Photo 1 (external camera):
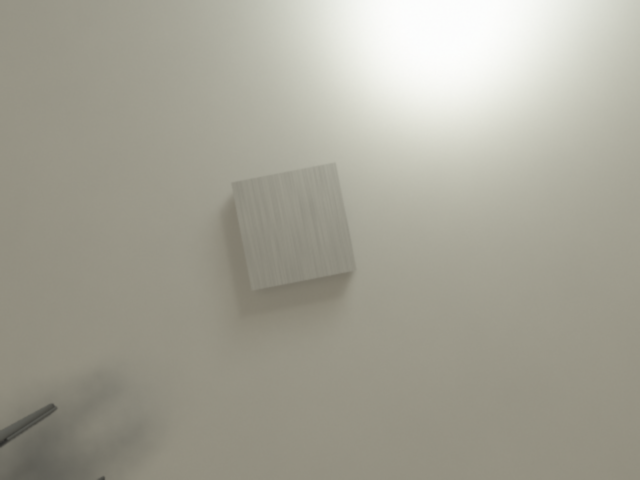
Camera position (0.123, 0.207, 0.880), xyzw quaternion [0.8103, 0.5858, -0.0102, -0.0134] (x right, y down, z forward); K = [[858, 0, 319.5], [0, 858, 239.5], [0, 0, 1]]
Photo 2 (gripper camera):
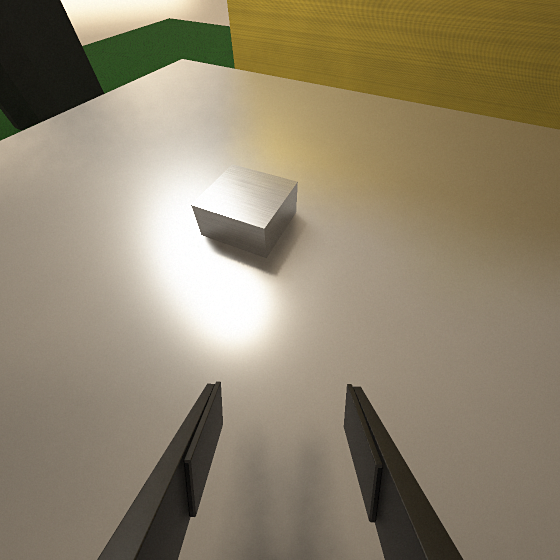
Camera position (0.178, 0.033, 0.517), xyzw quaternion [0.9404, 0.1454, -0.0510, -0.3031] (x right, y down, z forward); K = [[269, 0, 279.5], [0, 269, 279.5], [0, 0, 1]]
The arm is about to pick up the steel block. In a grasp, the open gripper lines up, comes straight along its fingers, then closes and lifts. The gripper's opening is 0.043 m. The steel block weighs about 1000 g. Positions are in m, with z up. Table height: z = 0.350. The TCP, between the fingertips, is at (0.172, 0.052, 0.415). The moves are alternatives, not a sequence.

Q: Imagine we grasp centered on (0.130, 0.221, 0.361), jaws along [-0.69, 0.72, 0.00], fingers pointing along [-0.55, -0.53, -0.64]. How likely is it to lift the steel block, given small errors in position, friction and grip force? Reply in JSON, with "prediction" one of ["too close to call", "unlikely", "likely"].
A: {"prediction": "unlikely"}

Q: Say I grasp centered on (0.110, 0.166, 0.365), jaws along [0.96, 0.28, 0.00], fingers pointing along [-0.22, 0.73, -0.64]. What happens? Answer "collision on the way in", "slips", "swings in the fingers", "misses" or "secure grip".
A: slips

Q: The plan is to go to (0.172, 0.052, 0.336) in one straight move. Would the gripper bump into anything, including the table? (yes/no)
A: yes
